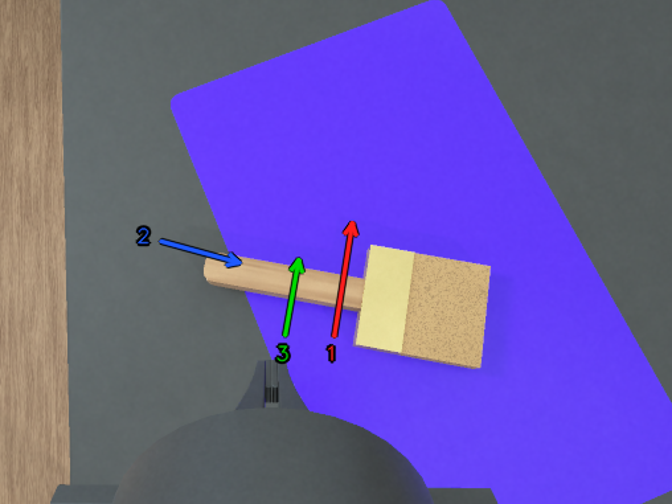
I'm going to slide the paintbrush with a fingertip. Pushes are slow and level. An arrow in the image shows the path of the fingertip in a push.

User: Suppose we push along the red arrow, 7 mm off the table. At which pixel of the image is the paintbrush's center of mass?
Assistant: [374, 297]

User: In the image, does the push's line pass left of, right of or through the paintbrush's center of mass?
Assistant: Left of it

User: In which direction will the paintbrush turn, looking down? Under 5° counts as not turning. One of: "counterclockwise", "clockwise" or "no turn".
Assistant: clockwise
